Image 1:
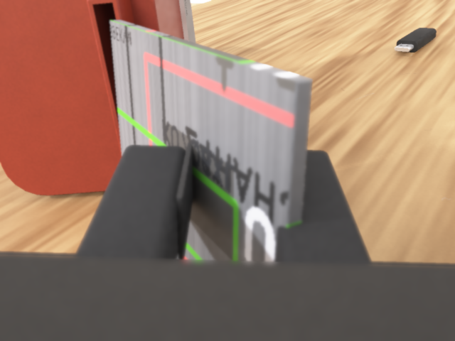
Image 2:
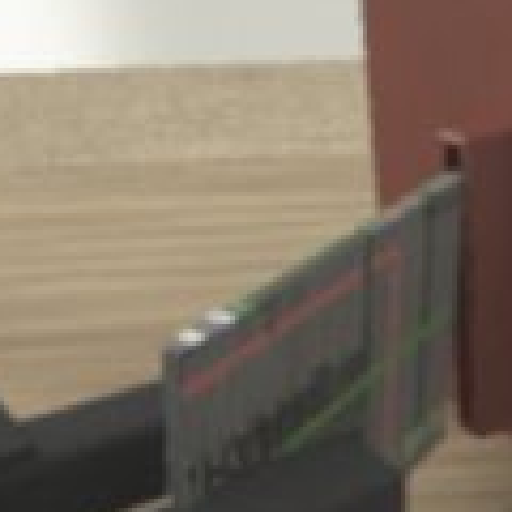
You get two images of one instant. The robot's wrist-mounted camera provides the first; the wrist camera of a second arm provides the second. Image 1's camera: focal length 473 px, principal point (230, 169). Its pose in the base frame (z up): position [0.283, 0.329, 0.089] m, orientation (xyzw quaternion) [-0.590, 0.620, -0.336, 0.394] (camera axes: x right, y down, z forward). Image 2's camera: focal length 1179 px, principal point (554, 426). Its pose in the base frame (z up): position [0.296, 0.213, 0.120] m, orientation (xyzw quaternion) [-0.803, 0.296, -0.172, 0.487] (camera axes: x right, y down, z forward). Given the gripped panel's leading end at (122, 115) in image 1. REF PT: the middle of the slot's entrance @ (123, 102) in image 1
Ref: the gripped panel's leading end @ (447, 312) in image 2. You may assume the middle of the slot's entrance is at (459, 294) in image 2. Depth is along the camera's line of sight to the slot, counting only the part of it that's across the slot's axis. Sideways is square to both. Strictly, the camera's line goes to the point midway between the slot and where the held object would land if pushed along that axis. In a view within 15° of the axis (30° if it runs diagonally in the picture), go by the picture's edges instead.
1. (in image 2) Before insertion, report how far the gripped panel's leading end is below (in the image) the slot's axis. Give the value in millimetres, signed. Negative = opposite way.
2.2
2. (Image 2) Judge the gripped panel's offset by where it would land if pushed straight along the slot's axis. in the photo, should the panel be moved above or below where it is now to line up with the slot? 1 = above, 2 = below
1
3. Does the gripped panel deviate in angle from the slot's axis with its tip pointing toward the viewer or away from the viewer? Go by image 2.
Away
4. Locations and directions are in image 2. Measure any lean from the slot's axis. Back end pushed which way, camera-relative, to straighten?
Away from the camera.
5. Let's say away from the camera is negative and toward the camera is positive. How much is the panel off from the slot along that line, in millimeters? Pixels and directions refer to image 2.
-1.2 mm
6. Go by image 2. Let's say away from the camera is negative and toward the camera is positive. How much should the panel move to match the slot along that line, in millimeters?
+1.2 mm
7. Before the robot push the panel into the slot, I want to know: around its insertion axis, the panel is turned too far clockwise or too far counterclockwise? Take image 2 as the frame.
Too far clockwise
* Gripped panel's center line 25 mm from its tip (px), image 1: (159, 144)
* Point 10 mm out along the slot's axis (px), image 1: (114, 116)
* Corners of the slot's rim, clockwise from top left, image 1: (92, 4), (112, 2), (148, 184), (131, 185)
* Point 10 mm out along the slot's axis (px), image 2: (408, 310)
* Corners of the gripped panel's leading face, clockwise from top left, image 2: (450, 171), (465, 174), (445, 438), (432, 434)
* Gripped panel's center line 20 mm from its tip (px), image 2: (392, 359)
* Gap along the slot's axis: 2.5 mm
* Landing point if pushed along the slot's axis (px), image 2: (460, 308)
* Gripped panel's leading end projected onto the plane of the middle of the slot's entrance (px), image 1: (124, 111)
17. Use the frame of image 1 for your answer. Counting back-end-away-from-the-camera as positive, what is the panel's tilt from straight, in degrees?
-21 degrees
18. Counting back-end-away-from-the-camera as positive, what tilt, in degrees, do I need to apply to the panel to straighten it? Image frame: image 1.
21 degrees
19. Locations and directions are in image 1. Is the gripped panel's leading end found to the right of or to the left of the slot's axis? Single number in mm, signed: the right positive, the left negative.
1.5
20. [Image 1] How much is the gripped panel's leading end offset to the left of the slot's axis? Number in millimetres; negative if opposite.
-1.5
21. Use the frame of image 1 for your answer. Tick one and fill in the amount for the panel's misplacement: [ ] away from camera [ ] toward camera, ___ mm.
Away from camera, 2.0 mm
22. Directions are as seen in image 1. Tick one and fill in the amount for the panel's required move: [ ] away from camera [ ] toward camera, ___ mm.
Toward camera, 2.0 mm
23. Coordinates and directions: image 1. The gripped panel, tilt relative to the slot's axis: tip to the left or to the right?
Left
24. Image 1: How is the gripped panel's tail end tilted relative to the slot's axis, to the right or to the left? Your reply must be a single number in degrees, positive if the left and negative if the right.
-23
